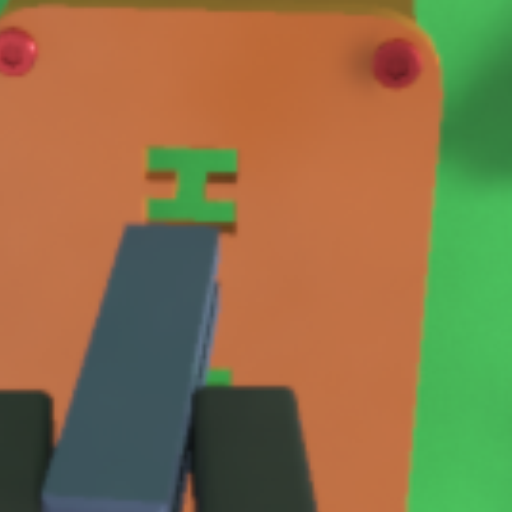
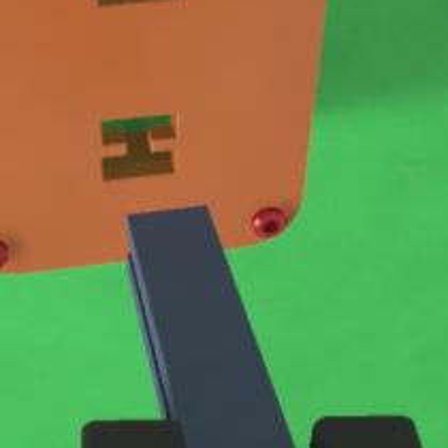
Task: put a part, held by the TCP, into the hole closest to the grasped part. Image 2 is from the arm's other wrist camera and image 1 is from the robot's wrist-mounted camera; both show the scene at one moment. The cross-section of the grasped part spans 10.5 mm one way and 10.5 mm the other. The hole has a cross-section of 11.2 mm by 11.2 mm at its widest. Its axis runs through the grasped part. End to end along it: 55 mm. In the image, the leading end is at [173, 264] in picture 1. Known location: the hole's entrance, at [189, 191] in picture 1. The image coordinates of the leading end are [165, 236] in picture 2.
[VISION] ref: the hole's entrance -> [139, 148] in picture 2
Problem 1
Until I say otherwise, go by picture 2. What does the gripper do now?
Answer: It's lined up and straight, so guide it straight in.
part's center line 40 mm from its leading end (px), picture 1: [126, 459]
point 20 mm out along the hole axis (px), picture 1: [172, 265]
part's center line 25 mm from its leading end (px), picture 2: [212, 393]
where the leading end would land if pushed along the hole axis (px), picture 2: [139, 147]
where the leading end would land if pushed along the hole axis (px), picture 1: [189, 193]
